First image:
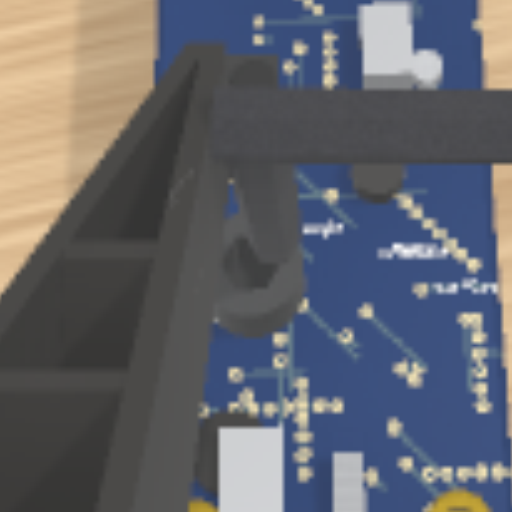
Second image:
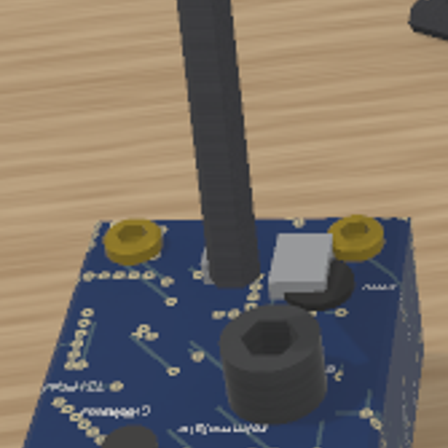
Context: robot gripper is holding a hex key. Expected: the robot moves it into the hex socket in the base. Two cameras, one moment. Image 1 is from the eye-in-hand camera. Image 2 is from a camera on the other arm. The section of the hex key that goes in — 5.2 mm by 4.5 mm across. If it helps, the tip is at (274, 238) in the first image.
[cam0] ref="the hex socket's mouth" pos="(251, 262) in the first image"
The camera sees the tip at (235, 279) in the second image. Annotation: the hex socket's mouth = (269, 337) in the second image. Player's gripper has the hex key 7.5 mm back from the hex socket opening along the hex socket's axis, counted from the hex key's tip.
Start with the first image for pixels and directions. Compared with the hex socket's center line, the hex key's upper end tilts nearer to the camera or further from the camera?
nearer
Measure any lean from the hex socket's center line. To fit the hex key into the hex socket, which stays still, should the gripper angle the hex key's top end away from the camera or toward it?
Angle the top end 11.4 degrees away from the camera.
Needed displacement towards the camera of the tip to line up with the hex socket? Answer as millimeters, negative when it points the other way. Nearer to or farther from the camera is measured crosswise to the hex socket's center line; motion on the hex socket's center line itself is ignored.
-0.6
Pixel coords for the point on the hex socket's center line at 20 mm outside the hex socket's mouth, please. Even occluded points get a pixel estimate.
(240, 190)
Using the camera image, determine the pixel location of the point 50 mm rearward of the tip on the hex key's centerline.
(256, 146)
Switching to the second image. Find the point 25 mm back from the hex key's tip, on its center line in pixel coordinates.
(208, 46)
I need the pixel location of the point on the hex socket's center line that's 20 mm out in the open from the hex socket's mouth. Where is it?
(246, 180)
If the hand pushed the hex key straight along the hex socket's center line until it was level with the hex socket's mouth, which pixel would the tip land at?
(244, 336)
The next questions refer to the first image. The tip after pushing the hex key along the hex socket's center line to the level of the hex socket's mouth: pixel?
(277, 264)
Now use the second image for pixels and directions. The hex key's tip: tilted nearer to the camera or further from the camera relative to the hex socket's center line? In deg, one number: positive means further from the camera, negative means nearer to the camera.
-11.3
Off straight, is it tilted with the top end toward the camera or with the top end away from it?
Top away
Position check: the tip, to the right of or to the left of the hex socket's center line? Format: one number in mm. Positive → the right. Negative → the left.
-2.5
